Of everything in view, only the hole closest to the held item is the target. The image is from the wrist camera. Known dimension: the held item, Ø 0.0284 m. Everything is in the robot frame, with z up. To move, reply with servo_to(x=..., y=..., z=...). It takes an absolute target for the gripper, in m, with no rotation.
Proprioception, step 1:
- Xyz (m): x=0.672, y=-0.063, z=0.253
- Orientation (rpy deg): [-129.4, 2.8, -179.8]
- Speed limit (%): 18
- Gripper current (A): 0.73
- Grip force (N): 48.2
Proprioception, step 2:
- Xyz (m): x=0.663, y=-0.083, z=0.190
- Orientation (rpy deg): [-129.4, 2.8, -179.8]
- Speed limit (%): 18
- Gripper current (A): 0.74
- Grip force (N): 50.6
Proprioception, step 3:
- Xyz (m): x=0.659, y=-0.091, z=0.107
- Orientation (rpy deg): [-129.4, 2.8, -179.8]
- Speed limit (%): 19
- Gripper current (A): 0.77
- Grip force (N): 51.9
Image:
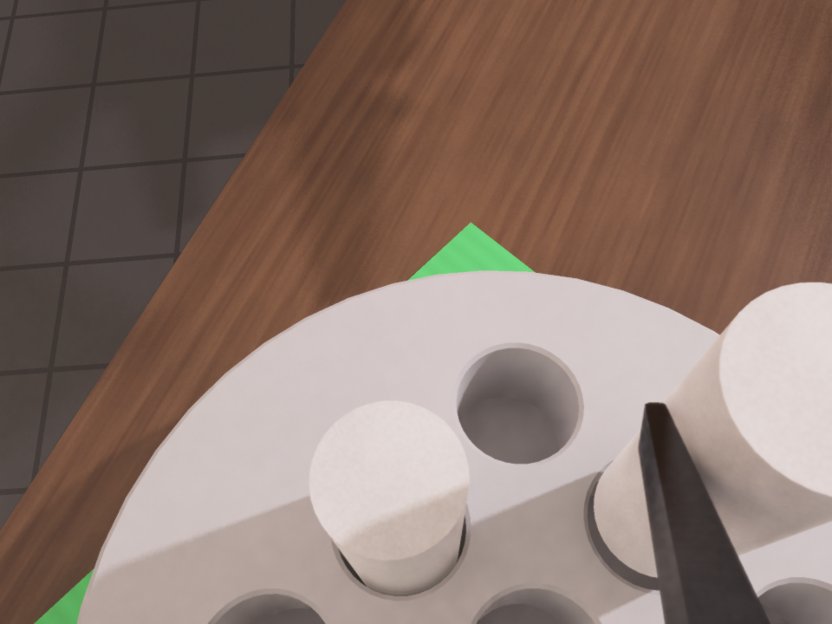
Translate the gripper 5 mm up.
servo_to(x=0.659, y=-0.091, z=0.112)
